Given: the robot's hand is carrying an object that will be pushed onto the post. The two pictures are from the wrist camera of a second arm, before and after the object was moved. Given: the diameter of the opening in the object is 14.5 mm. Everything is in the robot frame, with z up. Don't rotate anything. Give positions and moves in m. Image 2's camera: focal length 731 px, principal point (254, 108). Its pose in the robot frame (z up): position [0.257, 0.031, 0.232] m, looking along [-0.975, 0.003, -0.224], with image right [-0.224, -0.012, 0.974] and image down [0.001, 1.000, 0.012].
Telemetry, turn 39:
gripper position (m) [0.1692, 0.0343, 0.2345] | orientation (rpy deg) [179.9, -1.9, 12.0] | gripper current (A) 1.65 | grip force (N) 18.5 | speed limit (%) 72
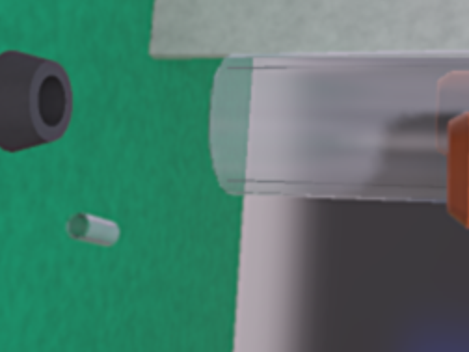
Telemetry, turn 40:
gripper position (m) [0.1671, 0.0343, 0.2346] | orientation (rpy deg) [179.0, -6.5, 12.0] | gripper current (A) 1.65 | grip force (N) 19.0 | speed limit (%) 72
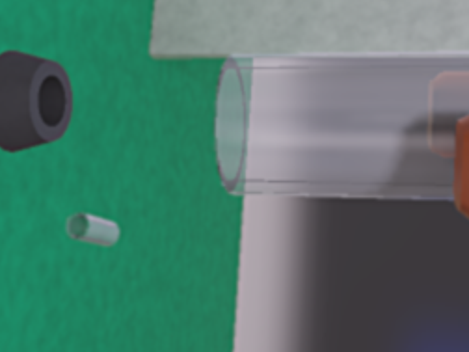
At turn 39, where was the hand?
[0.1692, 0.0343, 0.2345]
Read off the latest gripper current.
1.65 A
